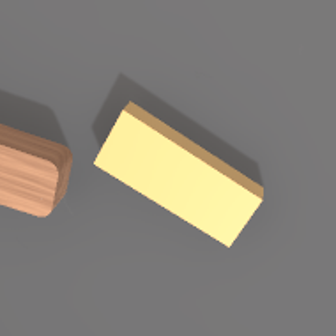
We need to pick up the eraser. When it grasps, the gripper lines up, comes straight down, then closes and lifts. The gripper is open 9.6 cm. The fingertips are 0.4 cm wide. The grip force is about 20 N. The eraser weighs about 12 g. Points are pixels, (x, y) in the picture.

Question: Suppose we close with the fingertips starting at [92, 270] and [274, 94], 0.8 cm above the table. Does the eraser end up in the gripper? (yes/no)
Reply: yes
